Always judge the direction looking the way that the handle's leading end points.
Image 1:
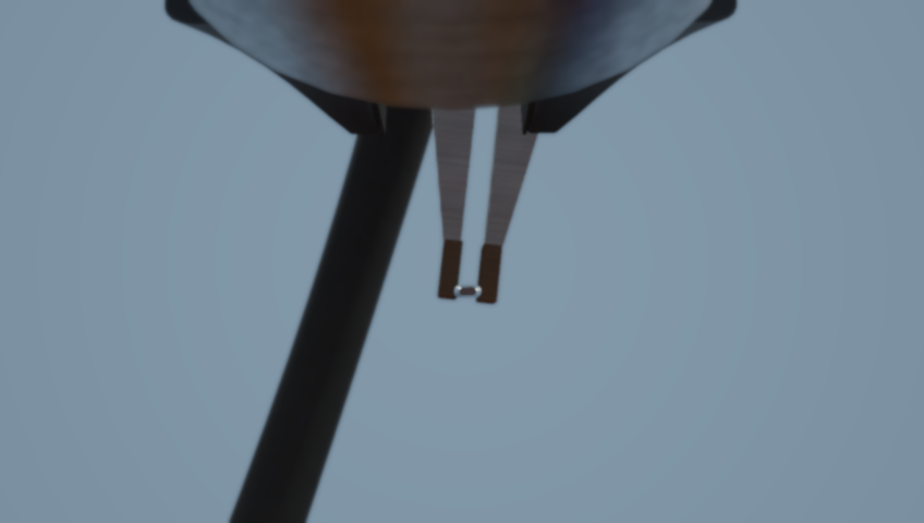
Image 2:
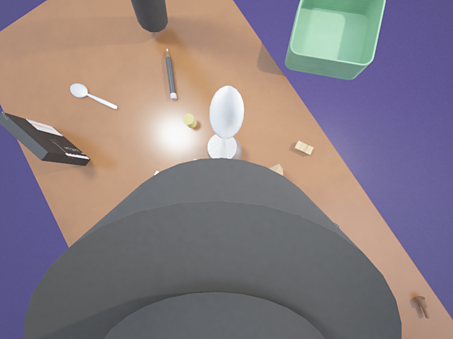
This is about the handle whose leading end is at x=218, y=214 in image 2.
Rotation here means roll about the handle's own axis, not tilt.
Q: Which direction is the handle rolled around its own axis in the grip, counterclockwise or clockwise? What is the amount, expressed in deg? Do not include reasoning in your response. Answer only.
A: Clockwise, 8 degrees
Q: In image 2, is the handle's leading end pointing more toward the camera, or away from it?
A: Away
